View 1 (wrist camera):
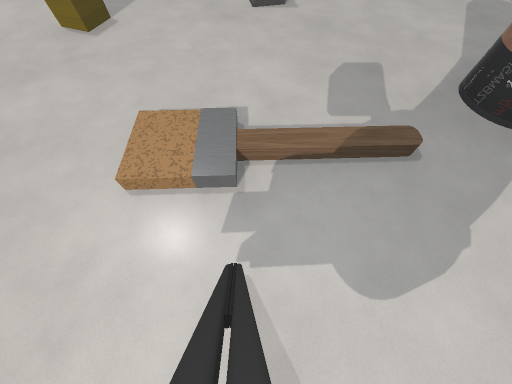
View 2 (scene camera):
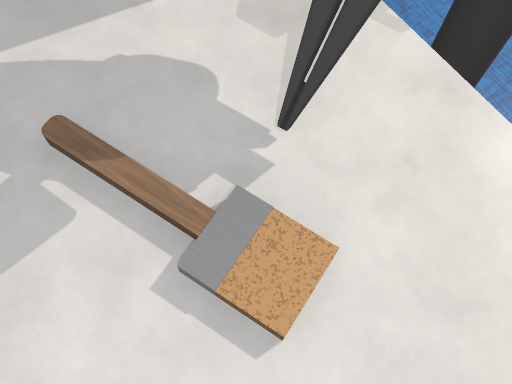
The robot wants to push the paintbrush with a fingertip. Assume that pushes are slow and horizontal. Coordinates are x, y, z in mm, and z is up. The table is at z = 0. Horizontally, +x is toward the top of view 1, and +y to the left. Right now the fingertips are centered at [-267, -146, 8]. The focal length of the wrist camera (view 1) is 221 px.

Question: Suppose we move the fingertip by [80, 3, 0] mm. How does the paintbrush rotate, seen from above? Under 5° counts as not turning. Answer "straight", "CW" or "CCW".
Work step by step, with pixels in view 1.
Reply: The push goes from [234, 268] to [236, 145].
In view 1, it goes mostly up.
The center of mass is at [237, 144].
The push's line passes through the center of mass.
Pushing up, through the center of mass, slides it with almost no turn.
Answer: straight

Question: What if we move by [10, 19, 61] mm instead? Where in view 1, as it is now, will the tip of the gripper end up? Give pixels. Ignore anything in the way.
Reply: [148, 184]

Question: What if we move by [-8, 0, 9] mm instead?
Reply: [231, 284]

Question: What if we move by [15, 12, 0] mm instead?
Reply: [213, 239]
